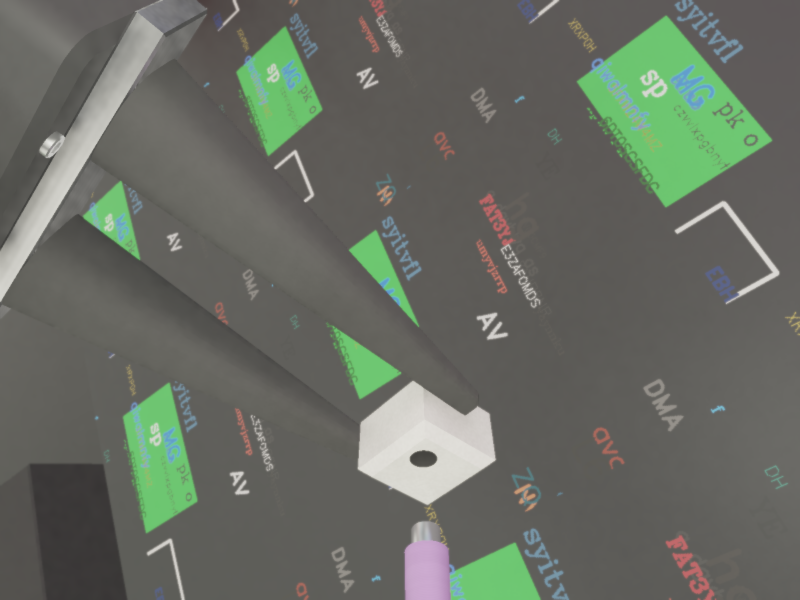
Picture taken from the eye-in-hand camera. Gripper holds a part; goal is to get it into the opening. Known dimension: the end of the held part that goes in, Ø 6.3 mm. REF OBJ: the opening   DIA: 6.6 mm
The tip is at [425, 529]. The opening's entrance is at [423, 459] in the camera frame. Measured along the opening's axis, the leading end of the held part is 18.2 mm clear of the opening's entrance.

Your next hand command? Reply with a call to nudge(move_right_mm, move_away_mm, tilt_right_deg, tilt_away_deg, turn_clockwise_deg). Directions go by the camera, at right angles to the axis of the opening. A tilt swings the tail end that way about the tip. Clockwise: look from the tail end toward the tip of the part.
nudge(0.0, 0.0, 0, 0, 0)
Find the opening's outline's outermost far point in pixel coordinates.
[423, 467]
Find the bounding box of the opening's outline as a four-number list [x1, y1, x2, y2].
[409, 450, 437, 467]
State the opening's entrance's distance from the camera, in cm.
16.0 cm
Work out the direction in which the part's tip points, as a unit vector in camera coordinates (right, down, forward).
[0.00, -0.63, 0.77]
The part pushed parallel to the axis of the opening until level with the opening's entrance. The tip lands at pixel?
[423, 459]
